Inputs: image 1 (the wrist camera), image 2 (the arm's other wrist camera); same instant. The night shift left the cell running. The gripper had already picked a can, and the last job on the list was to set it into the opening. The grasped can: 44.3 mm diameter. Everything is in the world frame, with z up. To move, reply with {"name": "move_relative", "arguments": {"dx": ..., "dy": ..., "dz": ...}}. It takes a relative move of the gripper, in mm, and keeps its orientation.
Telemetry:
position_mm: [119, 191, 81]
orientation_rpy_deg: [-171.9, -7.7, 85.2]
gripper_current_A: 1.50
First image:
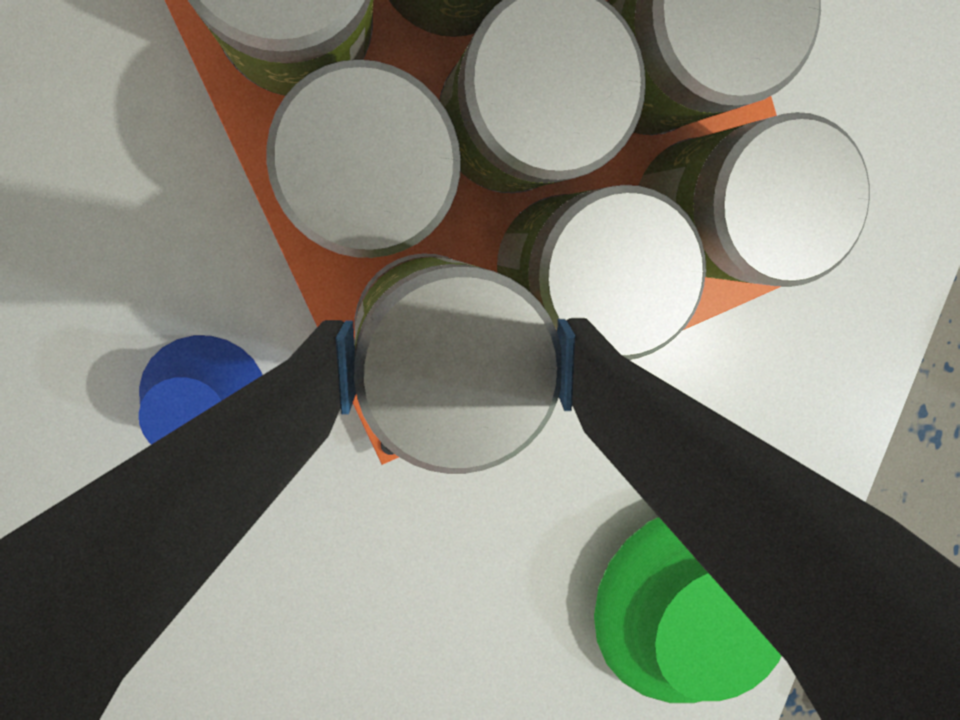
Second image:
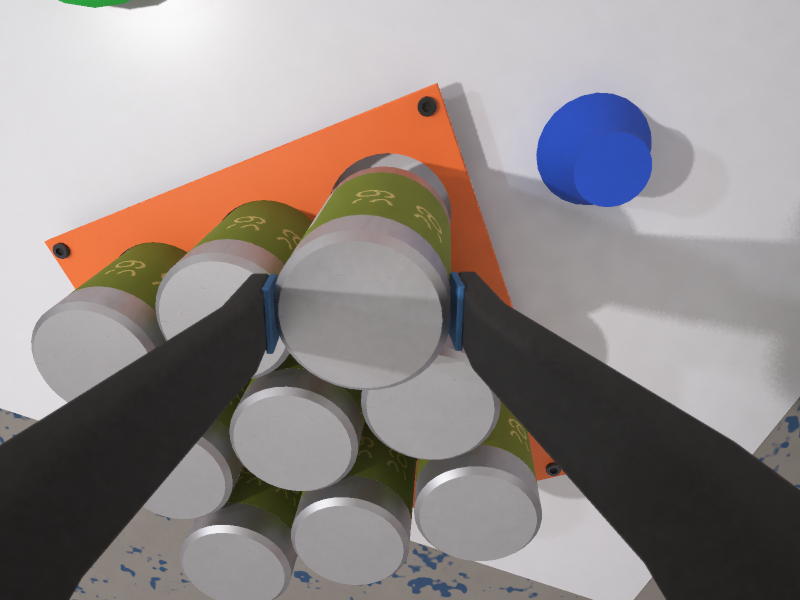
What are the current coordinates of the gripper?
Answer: [119, 191, 81]

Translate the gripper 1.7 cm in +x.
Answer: {"name": "move_relative", "arguments": {"dx": 17, "dy": 0, "dz": 0}}
